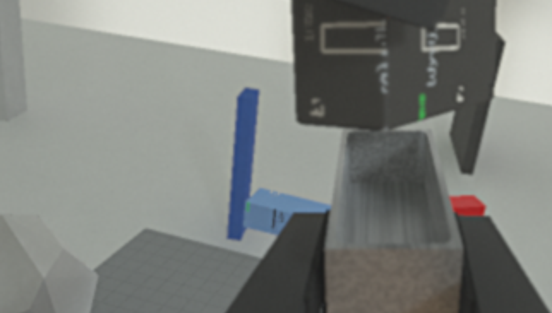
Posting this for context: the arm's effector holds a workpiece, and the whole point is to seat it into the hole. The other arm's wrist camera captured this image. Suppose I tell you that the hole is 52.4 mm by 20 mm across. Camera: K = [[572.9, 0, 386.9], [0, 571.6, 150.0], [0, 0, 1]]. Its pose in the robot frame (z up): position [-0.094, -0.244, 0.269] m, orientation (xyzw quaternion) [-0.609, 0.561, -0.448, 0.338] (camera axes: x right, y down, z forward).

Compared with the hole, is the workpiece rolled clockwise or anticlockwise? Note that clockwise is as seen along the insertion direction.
Clockwise
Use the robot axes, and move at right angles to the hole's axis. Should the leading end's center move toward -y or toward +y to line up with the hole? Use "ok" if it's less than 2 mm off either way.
+y
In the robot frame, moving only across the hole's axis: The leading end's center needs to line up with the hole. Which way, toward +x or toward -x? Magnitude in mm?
+x, 3 mm
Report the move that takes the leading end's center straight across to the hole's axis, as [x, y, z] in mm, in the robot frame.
[2.7, 3.5, -0.5]
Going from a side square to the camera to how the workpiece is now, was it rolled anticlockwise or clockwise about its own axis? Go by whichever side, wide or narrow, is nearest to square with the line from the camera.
Clockwise
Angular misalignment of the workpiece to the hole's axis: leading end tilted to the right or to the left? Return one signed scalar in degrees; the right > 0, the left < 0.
2
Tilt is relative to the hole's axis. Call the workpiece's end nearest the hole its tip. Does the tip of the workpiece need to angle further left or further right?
Further left
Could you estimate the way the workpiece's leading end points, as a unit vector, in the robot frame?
[-0.19, -0.17, -0.97]
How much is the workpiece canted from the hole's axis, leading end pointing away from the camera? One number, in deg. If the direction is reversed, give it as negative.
-12
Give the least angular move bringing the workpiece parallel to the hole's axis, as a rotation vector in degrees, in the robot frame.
[1, -12, 2]
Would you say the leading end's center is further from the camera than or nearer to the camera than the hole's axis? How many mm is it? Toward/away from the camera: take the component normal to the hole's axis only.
Nearer, 2 mm
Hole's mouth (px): (389, 176)
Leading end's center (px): (409, 110)
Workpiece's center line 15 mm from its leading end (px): (409, 32)
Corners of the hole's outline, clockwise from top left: (347, 130), (426, 130), (453, 244), (334, 244)
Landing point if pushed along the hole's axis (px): (407, 181)
